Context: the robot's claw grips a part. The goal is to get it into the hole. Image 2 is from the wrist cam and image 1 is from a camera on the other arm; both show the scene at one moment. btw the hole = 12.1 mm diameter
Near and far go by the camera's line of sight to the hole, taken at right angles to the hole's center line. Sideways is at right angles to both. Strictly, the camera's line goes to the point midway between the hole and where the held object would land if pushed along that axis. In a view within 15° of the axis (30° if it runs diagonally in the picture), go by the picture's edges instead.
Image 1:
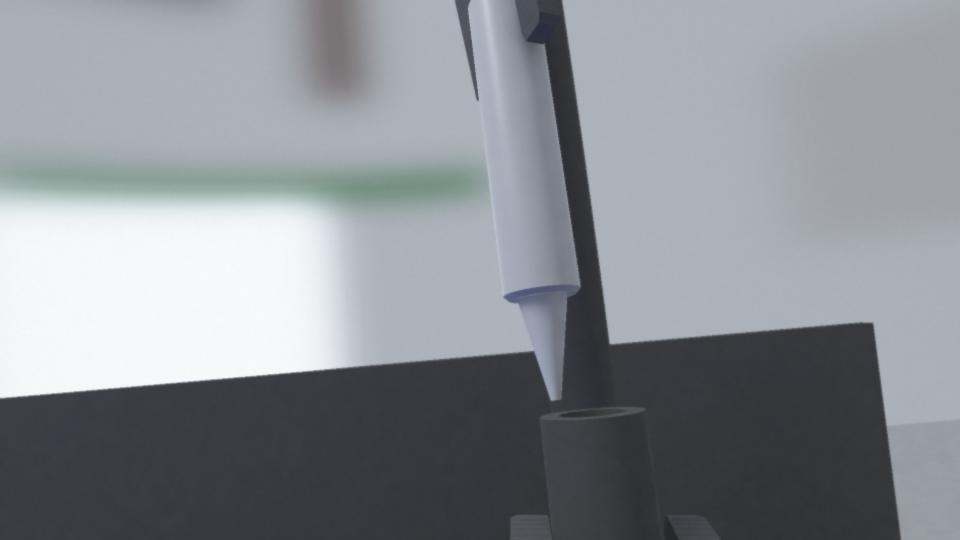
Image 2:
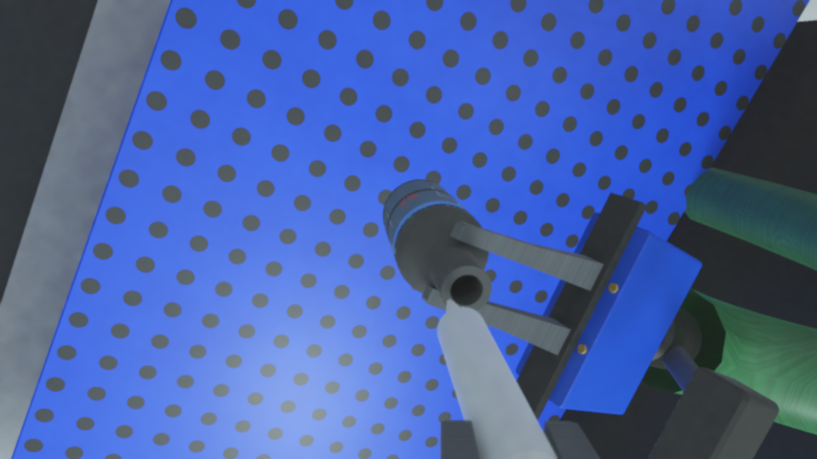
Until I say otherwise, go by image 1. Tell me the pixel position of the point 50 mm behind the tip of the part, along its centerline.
(522, 152)
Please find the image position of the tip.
(556, 399)
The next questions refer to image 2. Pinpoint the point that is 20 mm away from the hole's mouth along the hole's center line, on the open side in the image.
(482, 314)
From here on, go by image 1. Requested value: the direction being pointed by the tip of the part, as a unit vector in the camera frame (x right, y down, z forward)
[0.11, 0.97, -0.20]
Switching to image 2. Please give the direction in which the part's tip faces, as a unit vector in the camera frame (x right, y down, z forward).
[-0.10, -0.28, 0.96]
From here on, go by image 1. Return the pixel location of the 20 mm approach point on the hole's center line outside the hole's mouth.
(578, 302)
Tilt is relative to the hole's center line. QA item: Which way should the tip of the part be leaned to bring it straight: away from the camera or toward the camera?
The tip should be leaned 2° away from the camera.
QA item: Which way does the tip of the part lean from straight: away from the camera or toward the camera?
The tip leans 2° toward the camera.
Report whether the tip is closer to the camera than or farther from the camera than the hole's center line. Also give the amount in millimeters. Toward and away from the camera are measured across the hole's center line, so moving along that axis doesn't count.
farther, 4.0 mm
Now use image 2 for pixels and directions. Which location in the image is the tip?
(449, 301)
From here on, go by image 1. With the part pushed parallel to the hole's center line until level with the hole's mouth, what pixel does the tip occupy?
(557, 413)
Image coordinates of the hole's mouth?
(591, 413)
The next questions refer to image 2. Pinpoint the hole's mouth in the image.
(466, 290)
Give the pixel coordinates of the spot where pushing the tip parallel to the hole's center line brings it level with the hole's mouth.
(447, 298)
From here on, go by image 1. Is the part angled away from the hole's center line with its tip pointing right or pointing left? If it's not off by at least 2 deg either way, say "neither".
neither
